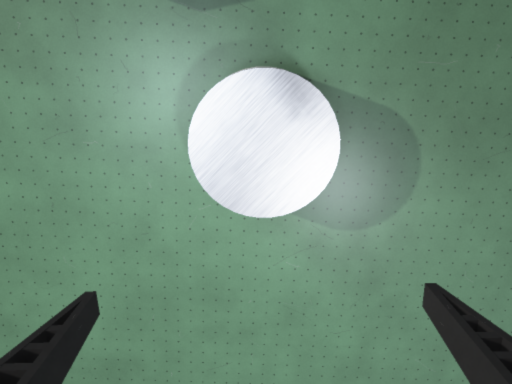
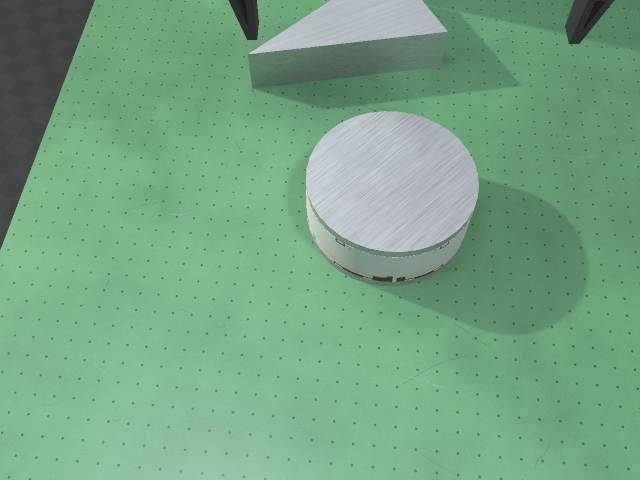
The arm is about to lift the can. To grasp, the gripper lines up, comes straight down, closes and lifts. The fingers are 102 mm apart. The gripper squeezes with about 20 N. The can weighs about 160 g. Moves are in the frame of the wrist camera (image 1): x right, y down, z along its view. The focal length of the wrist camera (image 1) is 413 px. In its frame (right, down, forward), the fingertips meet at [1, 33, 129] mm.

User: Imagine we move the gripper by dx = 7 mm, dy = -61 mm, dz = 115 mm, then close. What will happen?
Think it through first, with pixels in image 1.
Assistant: Open fingertips: [184, 148] and [357, 143]
Their height above the table: 21 mm
Way in: clear.
The fingers overlap it by 14 mm from their tips.
Width at the pads: 84 mm
Once gripped, the pads press on it head-on.
Weight: about 160 g
Center of mass: [263, 140], 2 mm horizontally from the middle of where it's gripped
The pads can hold that.
Answer: It's held firmly, and lifts cleanly.
